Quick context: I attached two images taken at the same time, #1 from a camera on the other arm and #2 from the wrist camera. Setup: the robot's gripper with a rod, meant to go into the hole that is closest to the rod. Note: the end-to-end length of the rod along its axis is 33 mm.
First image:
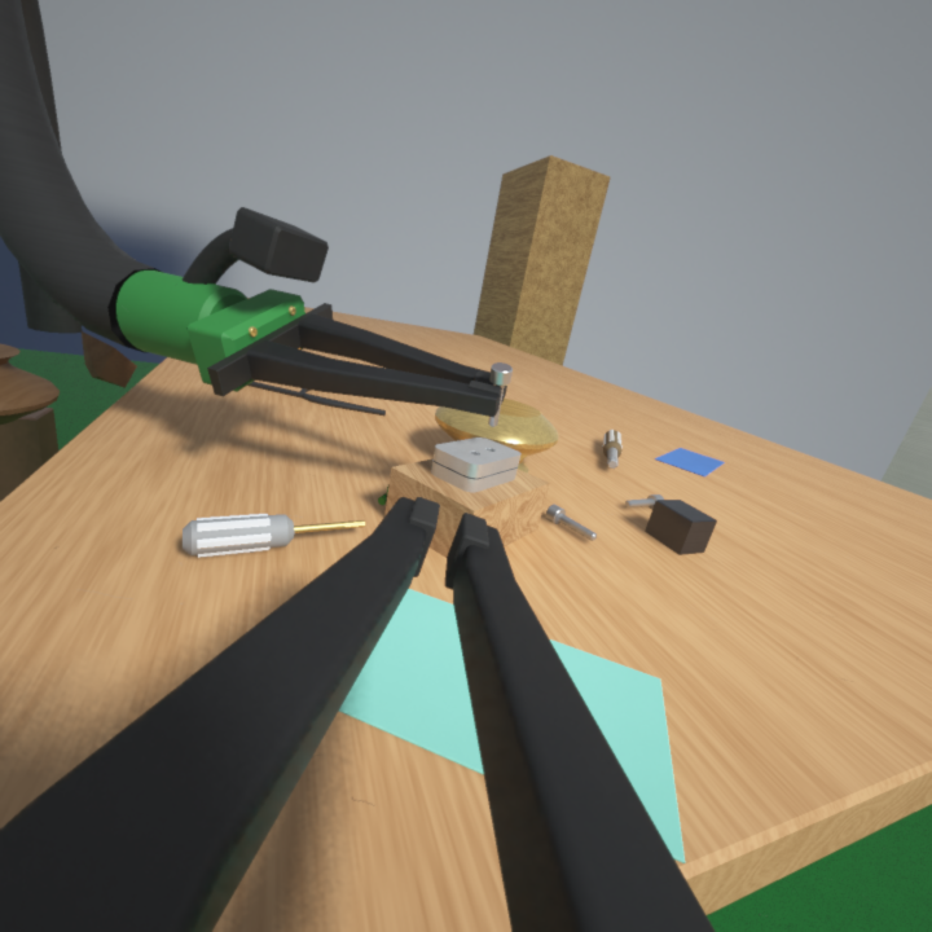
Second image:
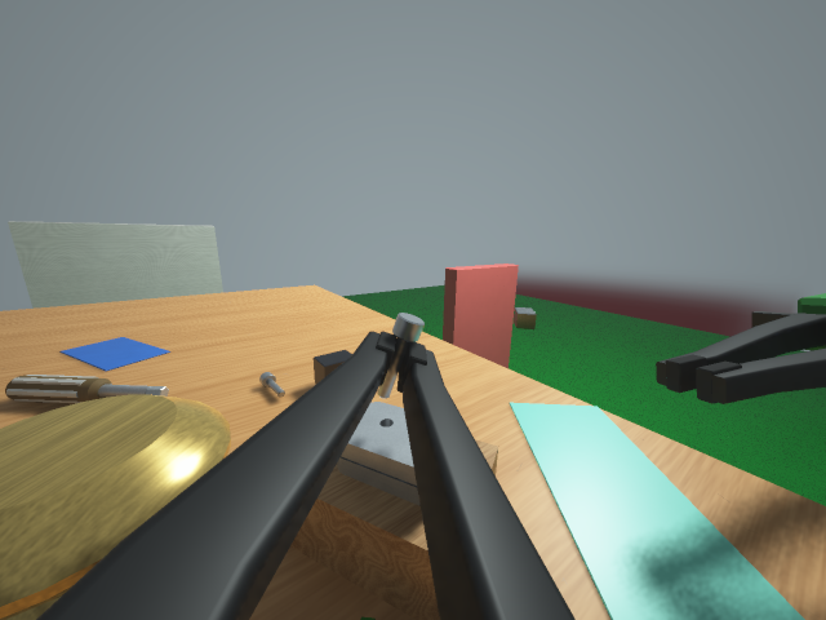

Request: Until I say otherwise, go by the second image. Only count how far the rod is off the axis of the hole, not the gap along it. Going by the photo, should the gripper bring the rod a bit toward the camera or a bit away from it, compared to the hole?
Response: A bit away from the camera, 1.8 mm.

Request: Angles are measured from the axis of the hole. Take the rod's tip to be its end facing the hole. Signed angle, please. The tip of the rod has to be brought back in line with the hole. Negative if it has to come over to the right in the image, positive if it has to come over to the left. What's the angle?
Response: -19°

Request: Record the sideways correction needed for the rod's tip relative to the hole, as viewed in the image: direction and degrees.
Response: Right, 19°

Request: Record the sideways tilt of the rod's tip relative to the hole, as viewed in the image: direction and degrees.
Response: Left, 19°

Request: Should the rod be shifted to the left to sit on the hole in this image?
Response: No

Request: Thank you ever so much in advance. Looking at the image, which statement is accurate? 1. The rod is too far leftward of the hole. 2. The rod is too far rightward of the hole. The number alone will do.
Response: 1

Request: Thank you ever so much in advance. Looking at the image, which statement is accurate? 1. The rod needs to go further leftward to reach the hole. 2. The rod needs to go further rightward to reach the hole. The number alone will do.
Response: 2
